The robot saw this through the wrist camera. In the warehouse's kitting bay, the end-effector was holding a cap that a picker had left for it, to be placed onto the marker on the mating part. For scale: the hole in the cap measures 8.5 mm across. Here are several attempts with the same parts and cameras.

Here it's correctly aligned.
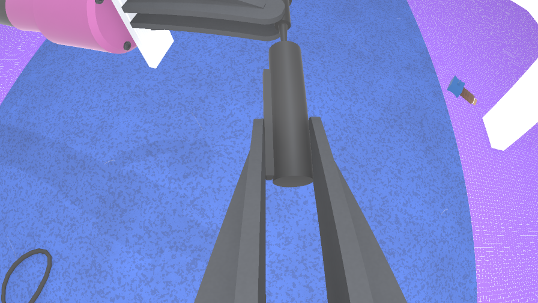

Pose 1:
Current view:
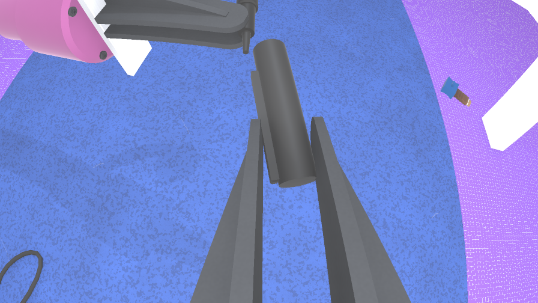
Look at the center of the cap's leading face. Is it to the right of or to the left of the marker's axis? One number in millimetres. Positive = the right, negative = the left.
8.8

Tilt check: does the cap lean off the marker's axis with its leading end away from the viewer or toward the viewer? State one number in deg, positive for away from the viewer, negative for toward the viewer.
-3

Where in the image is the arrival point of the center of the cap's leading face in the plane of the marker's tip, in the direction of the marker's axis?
(268, 46)

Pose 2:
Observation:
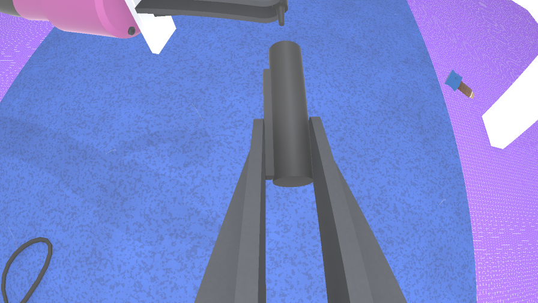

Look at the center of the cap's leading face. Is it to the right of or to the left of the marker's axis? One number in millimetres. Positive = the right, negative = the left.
0.5

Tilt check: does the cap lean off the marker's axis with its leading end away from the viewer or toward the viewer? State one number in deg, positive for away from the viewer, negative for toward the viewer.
0

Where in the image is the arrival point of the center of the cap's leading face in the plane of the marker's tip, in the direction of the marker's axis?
(282, 23)

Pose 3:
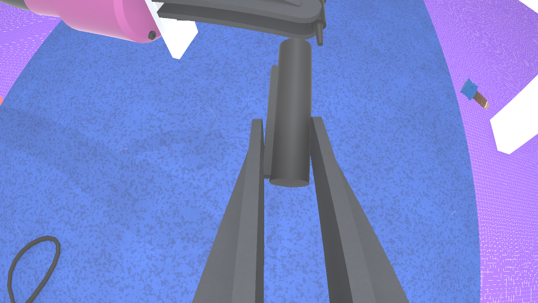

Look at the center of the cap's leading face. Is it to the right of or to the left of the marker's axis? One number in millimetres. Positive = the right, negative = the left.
-9.4

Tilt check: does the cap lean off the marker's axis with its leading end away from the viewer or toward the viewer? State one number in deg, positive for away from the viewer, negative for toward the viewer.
-2

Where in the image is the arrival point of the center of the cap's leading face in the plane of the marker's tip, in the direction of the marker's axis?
(295, 42)
